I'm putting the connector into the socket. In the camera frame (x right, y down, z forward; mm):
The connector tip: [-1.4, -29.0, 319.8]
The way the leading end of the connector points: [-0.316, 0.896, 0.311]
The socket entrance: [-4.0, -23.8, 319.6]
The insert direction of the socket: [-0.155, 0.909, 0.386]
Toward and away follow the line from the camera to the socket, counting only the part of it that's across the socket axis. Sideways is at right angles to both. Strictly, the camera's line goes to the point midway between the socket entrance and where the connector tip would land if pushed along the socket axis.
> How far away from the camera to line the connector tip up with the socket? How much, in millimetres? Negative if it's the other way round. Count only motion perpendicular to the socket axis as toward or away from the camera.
-2.3
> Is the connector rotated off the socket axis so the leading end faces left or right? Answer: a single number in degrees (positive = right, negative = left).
-9
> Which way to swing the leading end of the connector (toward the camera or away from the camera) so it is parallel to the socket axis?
Away
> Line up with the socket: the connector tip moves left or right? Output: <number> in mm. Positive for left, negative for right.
1.7
